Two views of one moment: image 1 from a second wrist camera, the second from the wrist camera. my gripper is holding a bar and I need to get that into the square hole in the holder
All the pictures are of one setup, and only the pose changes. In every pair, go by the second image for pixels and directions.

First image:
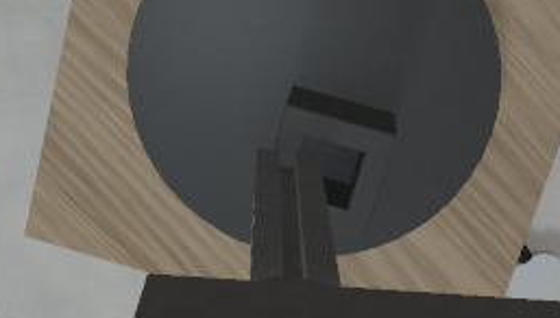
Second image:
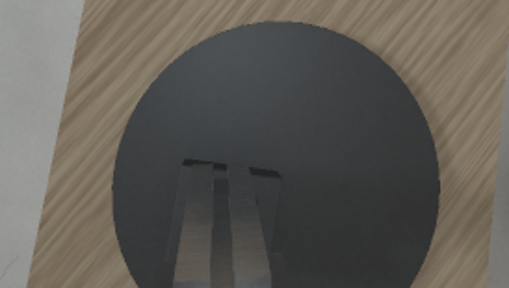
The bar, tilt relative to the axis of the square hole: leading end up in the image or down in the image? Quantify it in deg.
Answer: Up, 6 deg
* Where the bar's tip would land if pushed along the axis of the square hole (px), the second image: (220, 188)
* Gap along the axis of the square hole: 5.8 mm

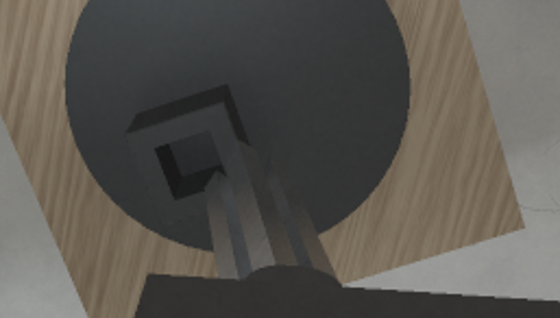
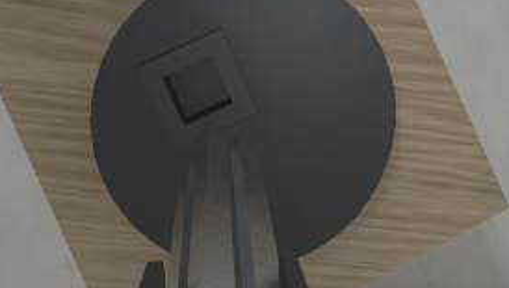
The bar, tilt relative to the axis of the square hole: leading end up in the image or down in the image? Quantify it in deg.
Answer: Up, 8 deg
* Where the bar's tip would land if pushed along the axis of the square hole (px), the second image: (218, 140)
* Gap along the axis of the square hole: 24.3 mm

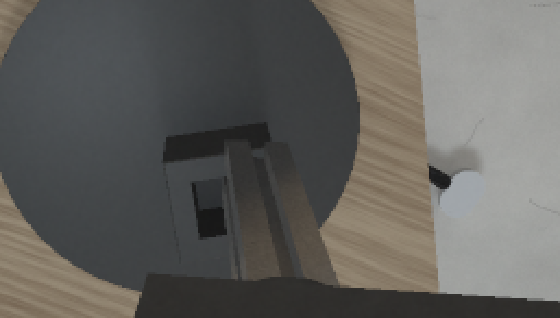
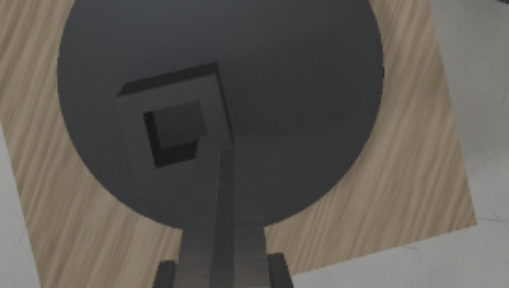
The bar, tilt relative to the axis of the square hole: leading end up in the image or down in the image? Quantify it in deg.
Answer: Up, 1 deg
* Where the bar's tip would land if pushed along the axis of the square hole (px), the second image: (227, 152)
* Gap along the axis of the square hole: 10.1 mm

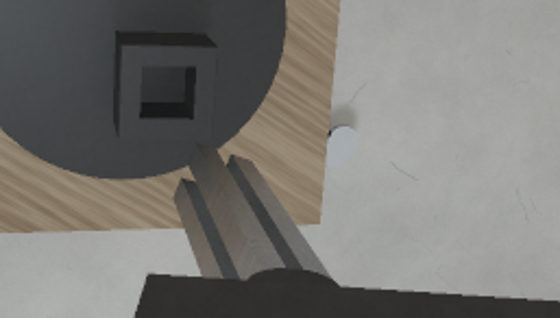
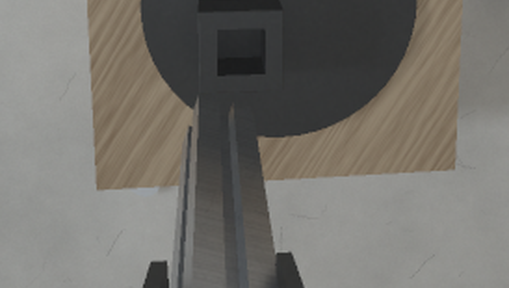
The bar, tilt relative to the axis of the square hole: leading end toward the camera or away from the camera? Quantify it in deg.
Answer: 0 deg
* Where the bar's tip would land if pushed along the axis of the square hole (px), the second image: (215, 66)
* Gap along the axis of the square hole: 51.7 mm
